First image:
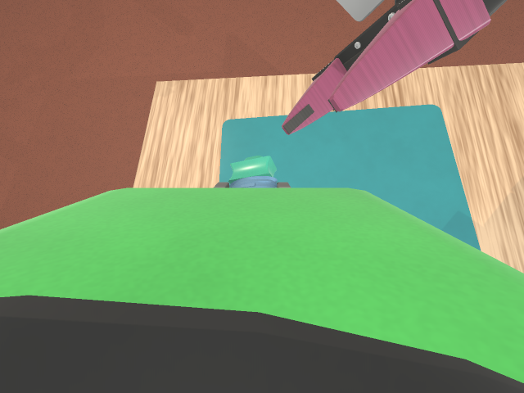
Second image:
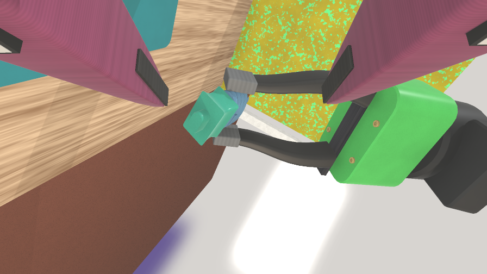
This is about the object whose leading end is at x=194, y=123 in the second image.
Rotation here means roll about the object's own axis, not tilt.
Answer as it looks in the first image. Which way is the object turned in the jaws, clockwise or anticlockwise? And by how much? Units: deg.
anticlockwise, 19°

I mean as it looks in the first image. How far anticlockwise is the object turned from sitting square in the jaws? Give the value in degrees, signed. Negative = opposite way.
19
